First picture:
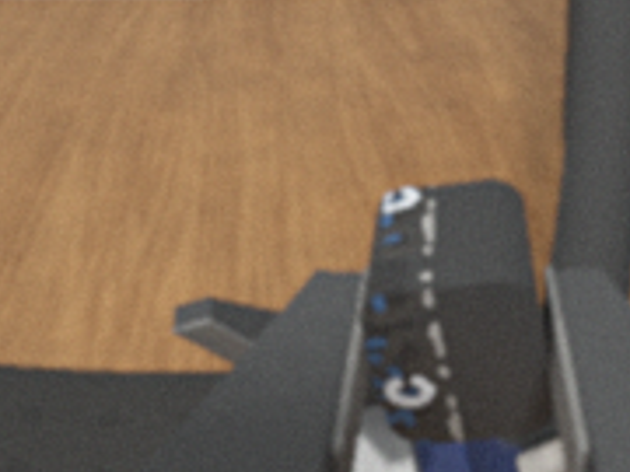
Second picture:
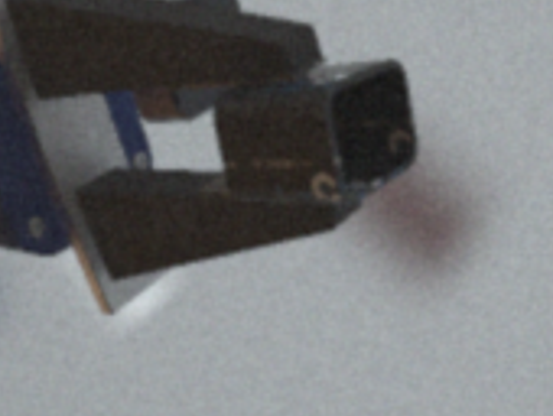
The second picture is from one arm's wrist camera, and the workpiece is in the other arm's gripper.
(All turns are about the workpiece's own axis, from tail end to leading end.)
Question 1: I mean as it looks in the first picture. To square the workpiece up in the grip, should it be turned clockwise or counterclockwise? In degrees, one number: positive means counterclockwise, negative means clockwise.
-8
